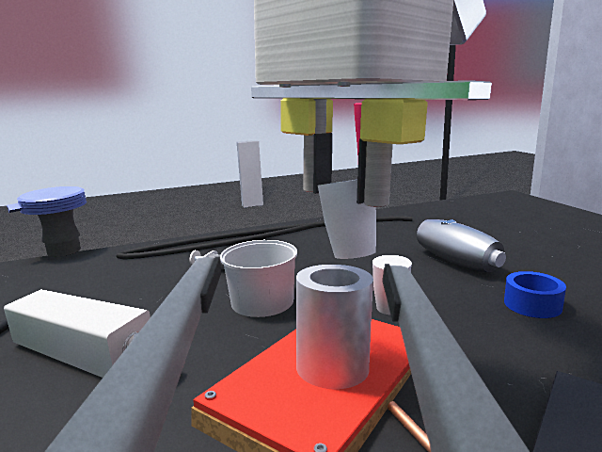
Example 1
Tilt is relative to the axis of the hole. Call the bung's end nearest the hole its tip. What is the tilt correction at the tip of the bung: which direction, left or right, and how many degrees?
Left, 9°
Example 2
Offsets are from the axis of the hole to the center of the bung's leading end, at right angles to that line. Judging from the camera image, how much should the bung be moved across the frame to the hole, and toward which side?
9.4 mm toward the left
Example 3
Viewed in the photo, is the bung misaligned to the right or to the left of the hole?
Right
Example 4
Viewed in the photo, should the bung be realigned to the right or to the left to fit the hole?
Left
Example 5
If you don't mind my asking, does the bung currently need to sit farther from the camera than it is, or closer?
farther
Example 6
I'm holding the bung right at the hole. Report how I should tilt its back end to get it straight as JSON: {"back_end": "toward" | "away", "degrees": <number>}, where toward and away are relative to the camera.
{"back_end": "toward", "degrees": 8}
